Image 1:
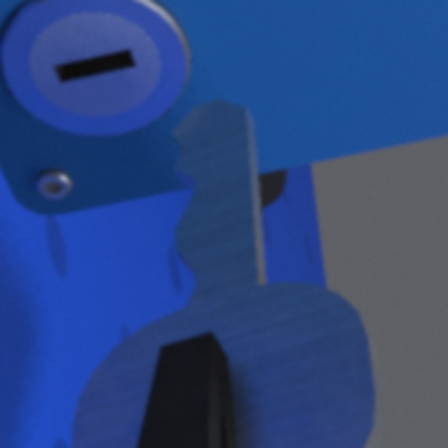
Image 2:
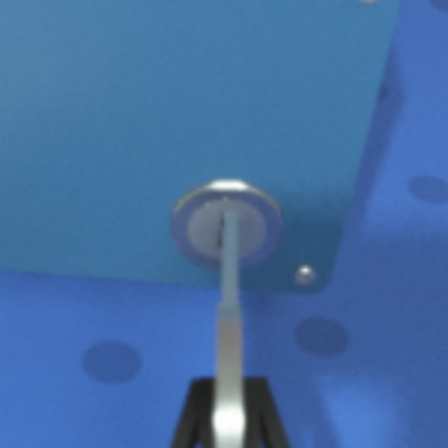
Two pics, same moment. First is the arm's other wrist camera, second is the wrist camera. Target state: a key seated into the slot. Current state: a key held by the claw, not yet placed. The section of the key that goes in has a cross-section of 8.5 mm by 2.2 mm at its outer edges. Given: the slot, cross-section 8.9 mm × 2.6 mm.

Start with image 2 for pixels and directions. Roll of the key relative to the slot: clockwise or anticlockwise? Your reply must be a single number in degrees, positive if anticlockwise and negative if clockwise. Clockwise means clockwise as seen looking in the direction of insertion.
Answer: 7
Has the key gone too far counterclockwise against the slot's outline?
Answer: Yes
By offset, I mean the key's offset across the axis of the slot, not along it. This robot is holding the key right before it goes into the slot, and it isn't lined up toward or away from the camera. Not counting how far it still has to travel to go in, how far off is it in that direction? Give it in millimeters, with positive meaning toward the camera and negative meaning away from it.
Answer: +14 mm
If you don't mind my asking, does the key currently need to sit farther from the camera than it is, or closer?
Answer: farther
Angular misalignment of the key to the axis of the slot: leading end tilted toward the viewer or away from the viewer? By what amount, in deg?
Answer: 2 deg away
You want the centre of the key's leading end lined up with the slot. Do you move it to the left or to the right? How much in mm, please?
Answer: 1 mm left
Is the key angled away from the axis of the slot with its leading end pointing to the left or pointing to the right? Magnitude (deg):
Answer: 1 deg right
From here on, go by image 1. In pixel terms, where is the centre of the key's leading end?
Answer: x=210, y=110
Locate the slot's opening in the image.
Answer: x=94, y=65
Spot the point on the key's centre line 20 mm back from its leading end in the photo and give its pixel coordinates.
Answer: x=216, y=239
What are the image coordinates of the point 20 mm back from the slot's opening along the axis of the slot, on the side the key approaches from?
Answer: x=87, y=185
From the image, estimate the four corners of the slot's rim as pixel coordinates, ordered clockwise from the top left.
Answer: x=52, y=65, x=130, y=48, x=136, y=66, x=60, y=83
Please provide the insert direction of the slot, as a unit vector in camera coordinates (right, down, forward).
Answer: [-0.01, -0.71, 0.71]
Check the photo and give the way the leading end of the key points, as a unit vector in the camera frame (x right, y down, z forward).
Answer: [-0.03, -0.69, 0.72]
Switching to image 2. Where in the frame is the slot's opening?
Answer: x=226, y=230
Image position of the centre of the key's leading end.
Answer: x=230, y=219
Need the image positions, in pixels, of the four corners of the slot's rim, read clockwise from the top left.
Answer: x=222, y=210, x=236, y=212, x=231, y=249, x=217, y=247
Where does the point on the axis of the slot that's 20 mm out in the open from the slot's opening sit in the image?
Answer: x=227, y=305
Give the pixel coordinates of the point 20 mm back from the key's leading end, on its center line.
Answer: x=230, y=299
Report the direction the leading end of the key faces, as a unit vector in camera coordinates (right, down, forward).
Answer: [0.00, -0.69, 0.73]
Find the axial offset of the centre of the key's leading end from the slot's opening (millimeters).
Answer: 13
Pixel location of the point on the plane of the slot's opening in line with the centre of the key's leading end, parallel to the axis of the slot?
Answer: x=229, y=171
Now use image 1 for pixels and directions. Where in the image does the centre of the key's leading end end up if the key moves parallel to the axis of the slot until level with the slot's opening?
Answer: x=209, y=32
